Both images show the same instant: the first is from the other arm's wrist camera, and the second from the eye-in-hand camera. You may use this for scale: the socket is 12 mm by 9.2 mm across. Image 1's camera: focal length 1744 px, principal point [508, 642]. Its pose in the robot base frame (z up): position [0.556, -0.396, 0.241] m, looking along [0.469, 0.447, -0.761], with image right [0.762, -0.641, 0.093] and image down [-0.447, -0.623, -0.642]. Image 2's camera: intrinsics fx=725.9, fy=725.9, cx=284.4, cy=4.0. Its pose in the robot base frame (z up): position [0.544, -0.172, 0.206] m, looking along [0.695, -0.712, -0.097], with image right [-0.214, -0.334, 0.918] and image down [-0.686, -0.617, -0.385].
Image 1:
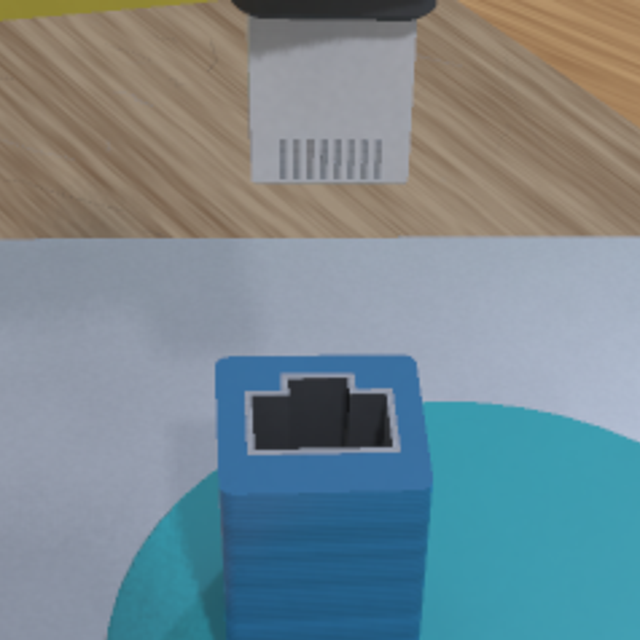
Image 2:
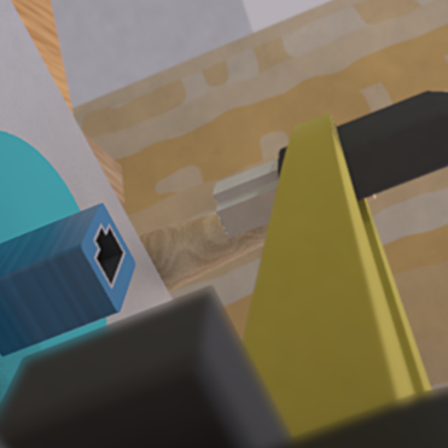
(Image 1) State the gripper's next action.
It's lined up and straight, so slide it straight in.
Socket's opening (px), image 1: [321, 421]
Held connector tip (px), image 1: [327, 159]
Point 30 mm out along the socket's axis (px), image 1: [326, 126]
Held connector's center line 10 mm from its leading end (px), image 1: [329, 40]
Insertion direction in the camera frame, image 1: [-0.09, 0.64, 0.76]
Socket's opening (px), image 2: [110, 255]
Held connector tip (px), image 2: [224, 210]
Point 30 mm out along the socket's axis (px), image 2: [236, 205]
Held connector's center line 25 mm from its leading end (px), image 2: [332, 168]
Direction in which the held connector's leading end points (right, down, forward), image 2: [-0.92, 0.38, 0.10]
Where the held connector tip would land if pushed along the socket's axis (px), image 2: [110, 255]
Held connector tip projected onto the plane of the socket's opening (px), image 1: [323, 422]
